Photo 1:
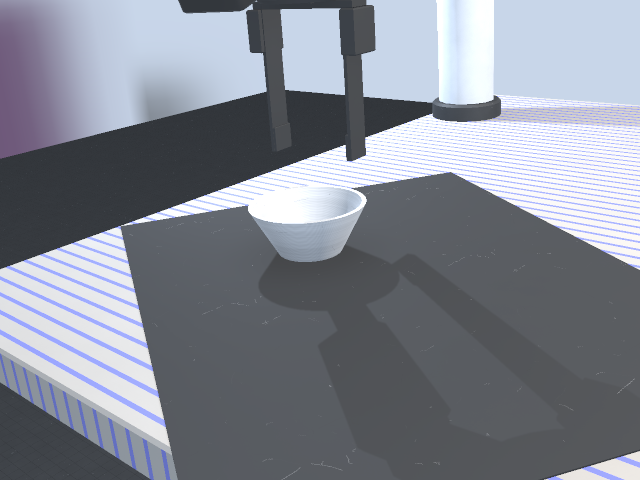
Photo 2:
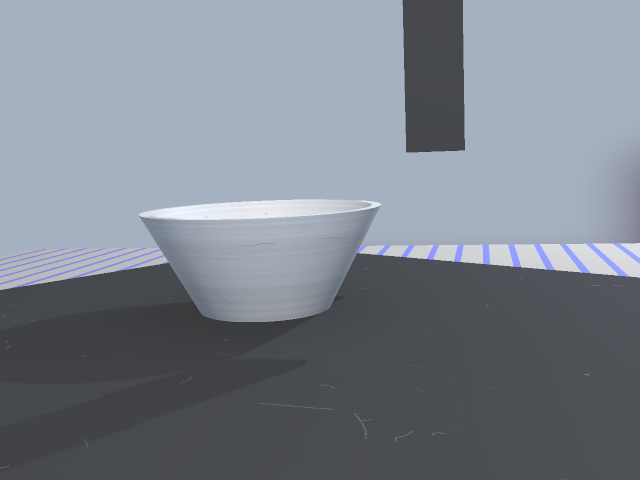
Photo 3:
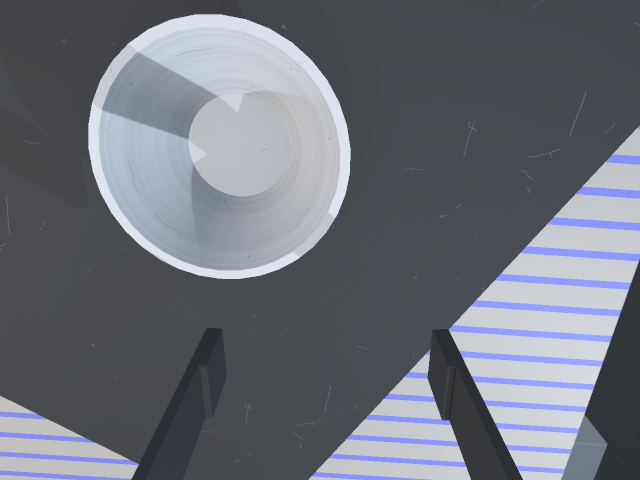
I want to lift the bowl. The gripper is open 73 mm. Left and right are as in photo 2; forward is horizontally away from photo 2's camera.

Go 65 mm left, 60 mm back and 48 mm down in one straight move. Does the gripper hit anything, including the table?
Yes
